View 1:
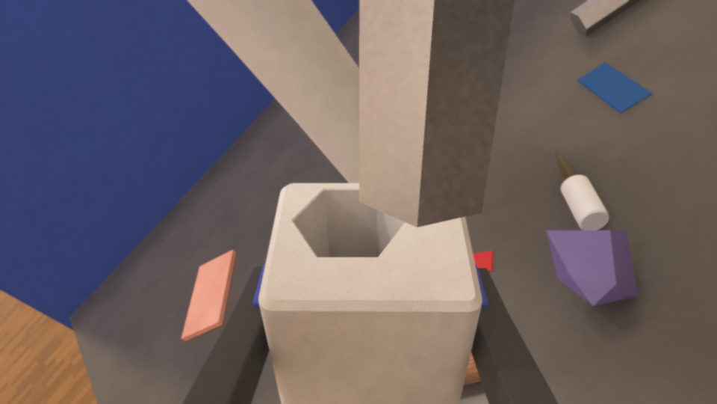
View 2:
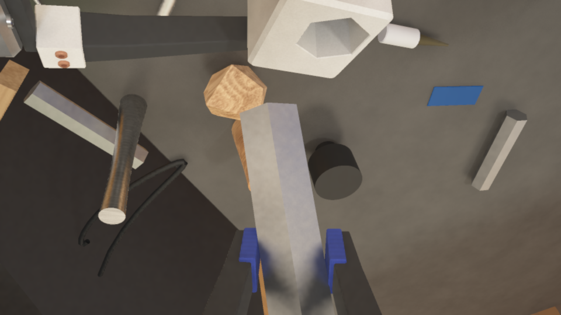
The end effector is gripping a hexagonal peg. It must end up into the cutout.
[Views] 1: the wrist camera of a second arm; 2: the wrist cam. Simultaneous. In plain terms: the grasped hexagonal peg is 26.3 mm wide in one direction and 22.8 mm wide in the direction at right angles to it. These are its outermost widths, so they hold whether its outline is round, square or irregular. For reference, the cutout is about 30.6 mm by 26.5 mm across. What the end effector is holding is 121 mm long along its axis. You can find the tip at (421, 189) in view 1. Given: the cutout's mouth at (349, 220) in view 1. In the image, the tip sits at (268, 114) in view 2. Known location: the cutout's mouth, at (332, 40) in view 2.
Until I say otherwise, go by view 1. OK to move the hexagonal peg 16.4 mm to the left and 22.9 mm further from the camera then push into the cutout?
Not yet. Swing the hexagonal peg's back end 8 deg nearer to the camera, pivoting on its tip. Twist it 22 deg clockwise, as seen from its back end. Then make that move, and guide it straight in.

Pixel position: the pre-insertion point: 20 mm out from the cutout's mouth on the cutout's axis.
(347, 160)

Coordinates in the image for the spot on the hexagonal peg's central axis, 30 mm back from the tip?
(433, 34)

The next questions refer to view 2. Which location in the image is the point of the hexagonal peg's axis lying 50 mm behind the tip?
(288, 236)

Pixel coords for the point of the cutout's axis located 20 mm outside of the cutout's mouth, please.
(335, 82)

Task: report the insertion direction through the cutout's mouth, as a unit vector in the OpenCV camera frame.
[-0.03, -0.95, 0.30]

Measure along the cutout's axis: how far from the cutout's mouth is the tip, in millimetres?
30.1 mm

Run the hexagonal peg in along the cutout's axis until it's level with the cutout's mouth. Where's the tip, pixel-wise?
(267, 50)

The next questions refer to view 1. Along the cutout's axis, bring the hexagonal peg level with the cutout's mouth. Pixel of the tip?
(413, 287)

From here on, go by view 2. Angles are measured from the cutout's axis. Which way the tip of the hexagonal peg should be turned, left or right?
It should be turned to the right.

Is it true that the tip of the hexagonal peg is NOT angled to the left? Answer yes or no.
no

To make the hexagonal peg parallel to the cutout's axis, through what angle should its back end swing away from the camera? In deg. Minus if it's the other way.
-4
